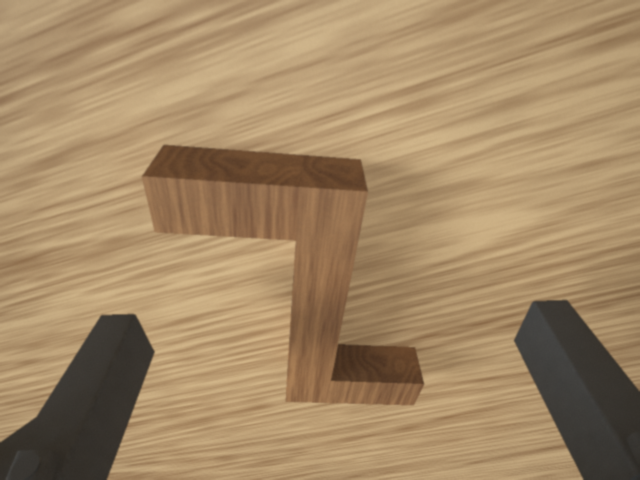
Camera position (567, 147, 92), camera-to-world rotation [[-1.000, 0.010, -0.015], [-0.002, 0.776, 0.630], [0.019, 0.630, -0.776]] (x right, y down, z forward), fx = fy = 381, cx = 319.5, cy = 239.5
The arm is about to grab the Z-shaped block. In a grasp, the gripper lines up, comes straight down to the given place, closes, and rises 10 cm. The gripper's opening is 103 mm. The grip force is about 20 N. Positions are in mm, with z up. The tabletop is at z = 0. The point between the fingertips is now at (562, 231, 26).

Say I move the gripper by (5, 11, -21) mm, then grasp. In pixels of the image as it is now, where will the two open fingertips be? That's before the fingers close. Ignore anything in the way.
(161, 305) and (468, 295)

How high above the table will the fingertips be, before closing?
6 mm

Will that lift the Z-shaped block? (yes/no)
yes
